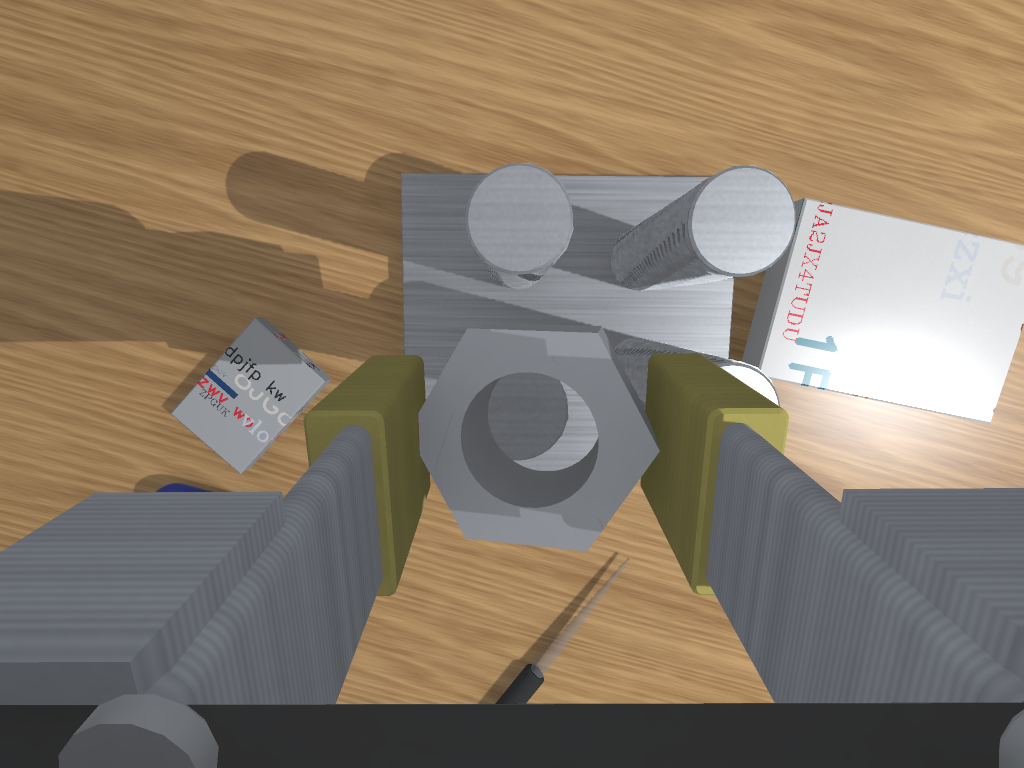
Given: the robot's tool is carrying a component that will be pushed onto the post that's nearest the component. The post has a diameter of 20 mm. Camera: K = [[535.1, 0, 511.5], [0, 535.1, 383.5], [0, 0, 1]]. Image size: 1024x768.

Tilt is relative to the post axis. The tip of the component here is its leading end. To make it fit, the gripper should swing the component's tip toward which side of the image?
Left
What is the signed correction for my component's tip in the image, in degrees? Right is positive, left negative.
-11°
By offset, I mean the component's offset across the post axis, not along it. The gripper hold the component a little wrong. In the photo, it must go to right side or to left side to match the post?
Left side
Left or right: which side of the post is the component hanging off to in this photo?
right
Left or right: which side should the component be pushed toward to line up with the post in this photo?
left
